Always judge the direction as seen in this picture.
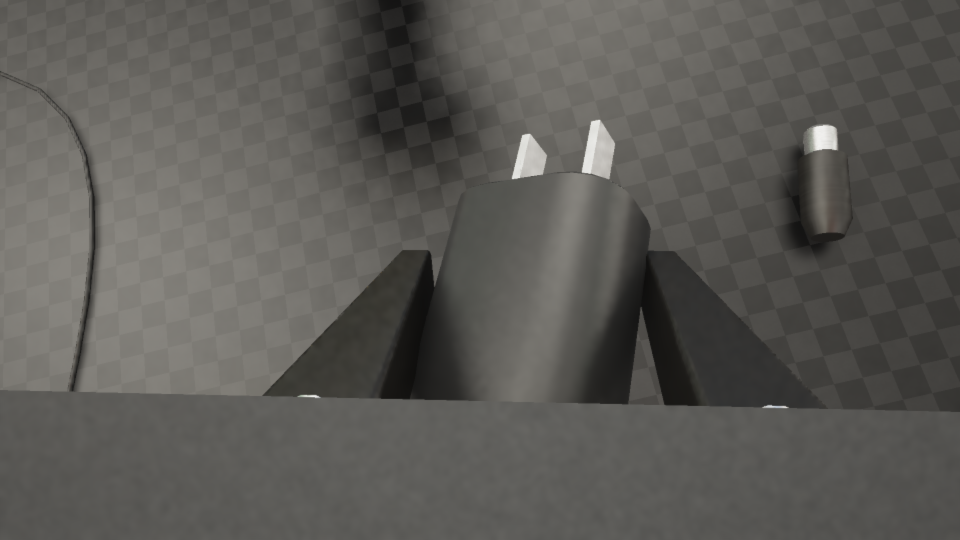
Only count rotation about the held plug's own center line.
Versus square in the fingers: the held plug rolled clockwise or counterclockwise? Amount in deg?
counterclockwise, 28 degrees
